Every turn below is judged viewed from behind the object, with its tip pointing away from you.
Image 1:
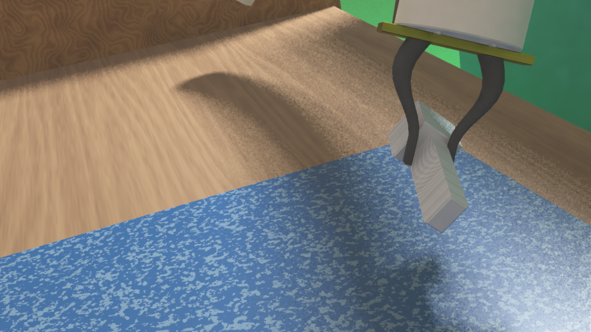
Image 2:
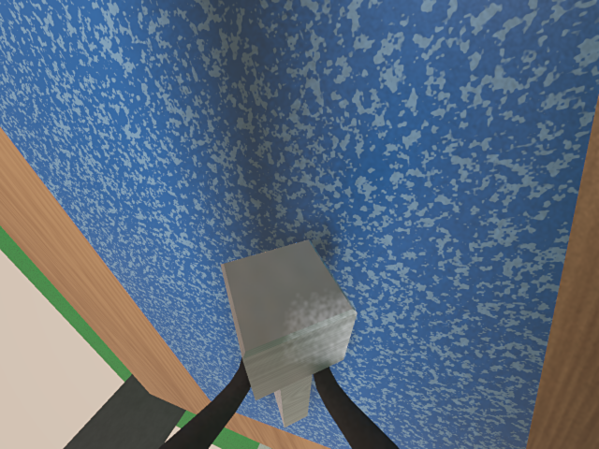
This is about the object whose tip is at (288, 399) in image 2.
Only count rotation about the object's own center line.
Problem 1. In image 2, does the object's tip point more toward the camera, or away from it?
Away

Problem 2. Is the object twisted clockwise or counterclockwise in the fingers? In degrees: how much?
Counterclockwise, 22°
